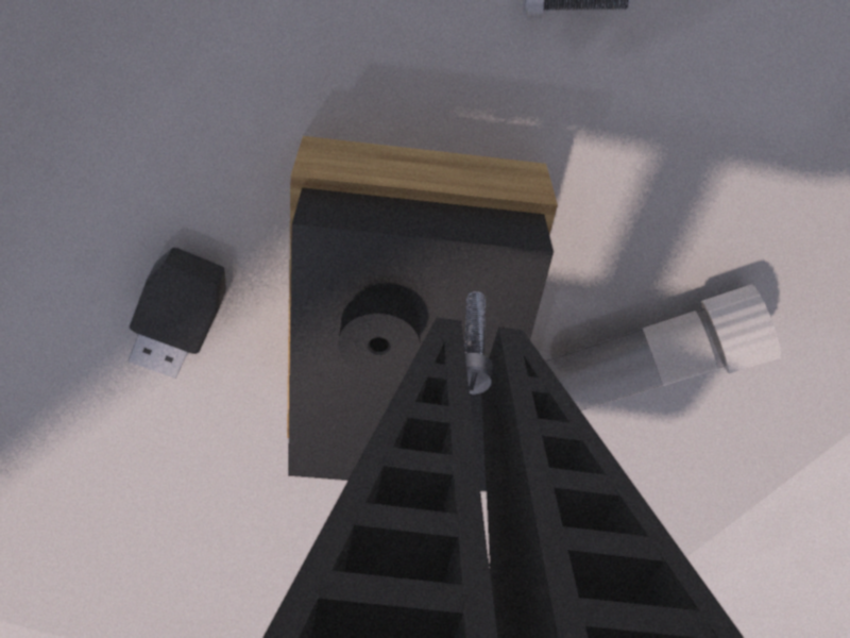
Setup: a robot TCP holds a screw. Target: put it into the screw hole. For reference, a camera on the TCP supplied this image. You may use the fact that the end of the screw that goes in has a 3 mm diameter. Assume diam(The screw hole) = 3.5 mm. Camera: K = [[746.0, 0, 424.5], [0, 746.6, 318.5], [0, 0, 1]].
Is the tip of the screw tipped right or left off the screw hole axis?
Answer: right
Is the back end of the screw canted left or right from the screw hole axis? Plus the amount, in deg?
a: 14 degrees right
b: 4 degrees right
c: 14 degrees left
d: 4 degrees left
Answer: d
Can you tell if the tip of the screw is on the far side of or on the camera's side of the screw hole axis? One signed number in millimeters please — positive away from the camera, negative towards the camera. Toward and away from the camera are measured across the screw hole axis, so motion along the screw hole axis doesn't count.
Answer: -16.5
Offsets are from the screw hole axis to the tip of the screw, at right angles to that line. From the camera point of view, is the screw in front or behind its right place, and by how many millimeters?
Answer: In front, 16.5 mm
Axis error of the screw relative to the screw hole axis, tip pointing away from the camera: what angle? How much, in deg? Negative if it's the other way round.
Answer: -4
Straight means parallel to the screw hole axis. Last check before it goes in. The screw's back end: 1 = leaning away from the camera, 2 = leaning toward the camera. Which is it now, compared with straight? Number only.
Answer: 1
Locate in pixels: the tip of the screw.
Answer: [476, 298]
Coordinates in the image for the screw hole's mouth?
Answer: [379, 346]
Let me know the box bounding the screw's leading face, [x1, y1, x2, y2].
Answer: [467, 291, 485, 305]
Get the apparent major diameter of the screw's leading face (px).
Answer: 19
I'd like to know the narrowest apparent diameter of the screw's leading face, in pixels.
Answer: 14
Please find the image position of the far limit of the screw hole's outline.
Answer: [379, 353]
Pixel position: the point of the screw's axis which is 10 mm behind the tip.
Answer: [474, 341]
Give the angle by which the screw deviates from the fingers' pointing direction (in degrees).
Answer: 6
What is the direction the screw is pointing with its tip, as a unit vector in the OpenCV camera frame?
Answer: [0.08, -0.66, 0.74]
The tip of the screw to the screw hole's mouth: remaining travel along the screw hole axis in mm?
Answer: 7.8 mm
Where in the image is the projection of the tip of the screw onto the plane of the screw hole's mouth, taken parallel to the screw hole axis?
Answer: [473, 271]
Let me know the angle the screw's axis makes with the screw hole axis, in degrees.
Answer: 6
